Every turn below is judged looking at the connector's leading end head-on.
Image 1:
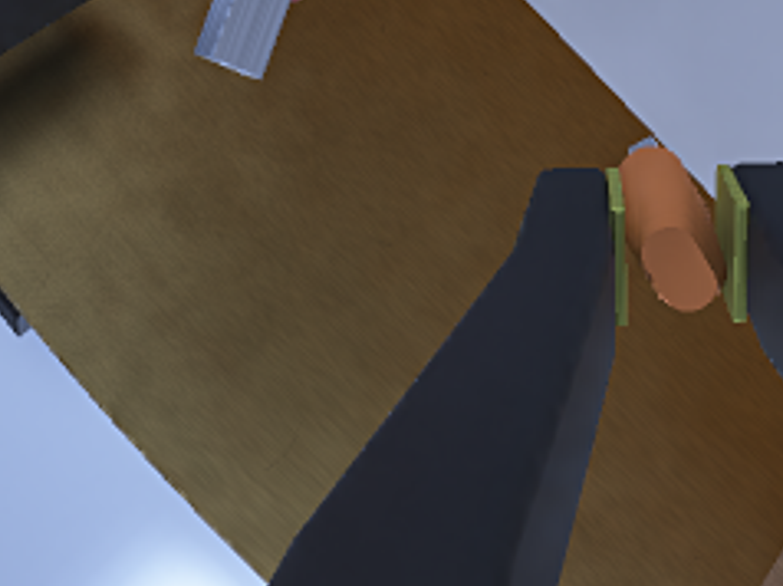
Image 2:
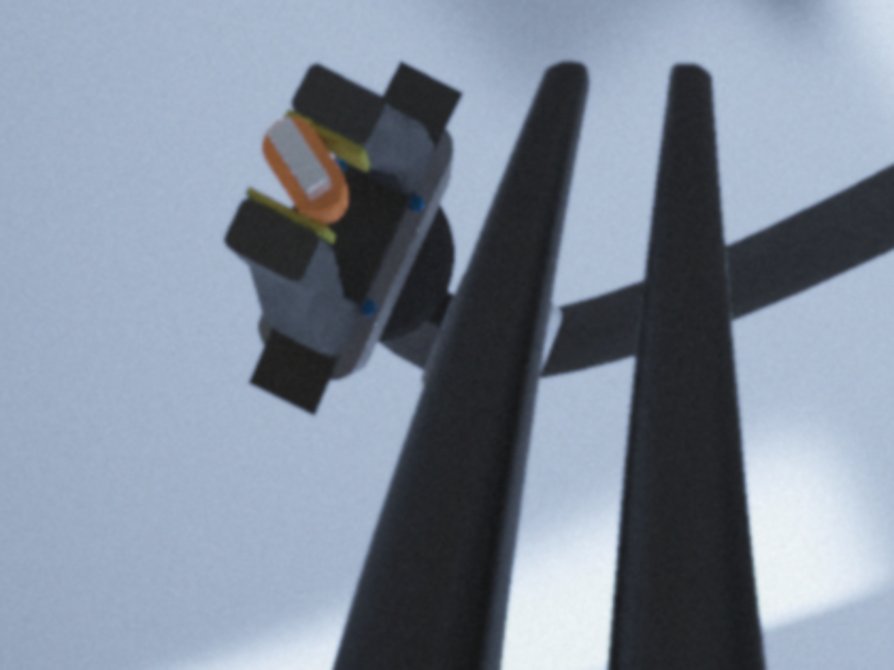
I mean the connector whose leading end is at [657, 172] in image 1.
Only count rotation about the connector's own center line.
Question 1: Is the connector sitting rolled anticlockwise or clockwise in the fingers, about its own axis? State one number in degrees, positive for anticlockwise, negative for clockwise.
-28.8
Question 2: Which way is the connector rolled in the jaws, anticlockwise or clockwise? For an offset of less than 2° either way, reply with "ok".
Clockwise
